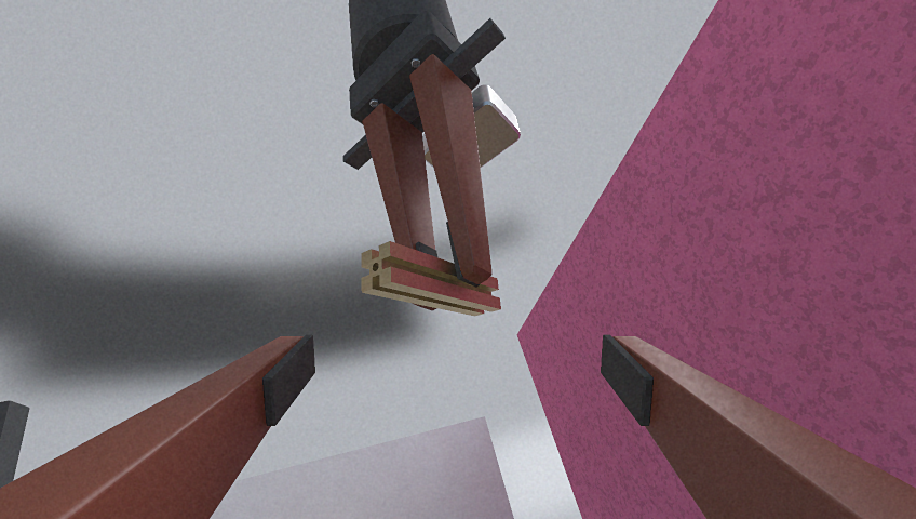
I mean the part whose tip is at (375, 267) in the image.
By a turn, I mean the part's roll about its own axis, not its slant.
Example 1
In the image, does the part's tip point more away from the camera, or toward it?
toward
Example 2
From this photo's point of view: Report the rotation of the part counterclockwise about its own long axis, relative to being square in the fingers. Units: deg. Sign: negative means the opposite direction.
-12
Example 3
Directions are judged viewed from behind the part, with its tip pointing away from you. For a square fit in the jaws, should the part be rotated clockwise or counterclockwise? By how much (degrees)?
clockwise, 12 deg
